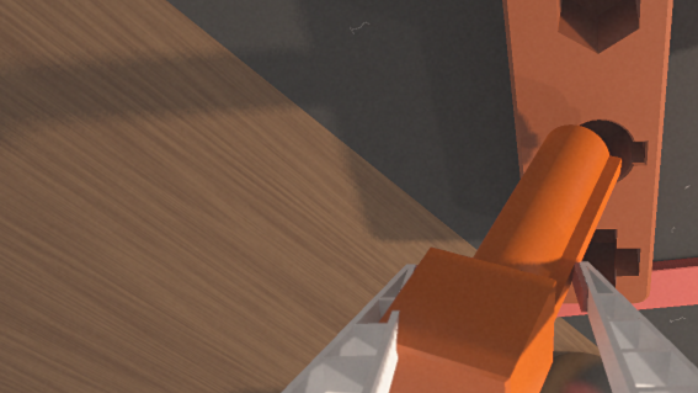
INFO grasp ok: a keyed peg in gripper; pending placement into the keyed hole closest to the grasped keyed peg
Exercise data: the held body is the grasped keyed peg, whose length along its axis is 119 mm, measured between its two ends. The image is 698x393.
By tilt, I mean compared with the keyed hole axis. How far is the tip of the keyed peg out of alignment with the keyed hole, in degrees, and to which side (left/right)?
16 degrees, right
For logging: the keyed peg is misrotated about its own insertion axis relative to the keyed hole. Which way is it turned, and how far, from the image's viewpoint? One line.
clockwise 5 degrees
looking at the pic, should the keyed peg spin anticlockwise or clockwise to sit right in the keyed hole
anticlockwise
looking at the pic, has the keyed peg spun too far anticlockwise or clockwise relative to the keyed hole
clockwise
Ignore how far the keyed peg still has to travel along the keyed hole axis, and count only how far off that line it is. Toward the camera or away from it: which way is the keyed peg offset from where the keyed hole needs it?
Toward
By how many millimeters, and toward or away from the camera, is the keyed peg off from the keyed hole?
8.2 mm toward the camera.
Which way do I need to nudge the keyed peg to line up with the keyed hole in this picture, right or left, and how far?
Right, 8.5 mm
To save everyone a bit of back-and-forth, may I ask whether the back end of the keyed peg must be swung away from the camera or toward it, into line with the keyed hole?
Toward
